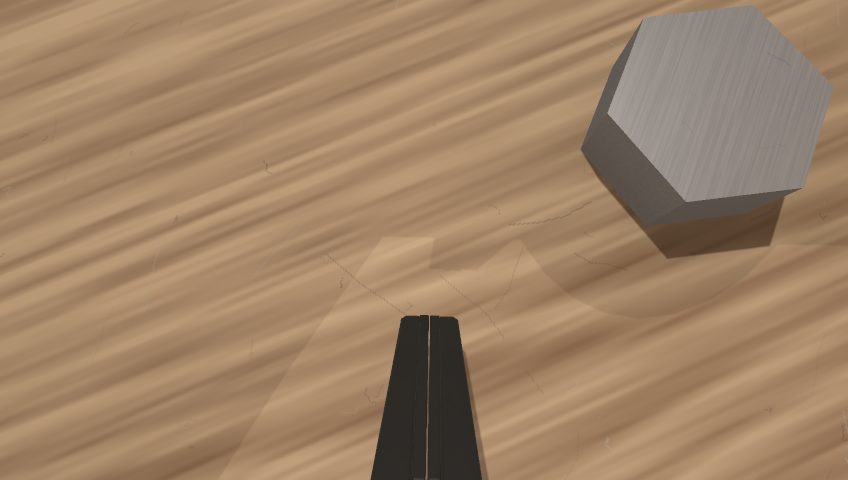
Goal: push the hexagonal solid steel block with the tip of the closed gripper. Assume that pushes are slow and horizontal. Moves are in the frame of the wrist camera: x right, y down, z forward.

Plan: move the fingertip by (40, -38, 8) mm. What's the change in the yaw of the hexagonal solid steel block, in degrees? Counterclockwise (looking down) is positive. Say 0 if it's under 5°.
-12

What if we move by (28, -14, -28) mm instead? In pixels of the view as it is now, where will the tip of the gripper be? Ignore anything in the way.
(657, 241)

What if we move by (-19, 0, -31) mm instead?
(269, 364)

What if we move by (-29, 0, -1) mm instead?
(262, 324)
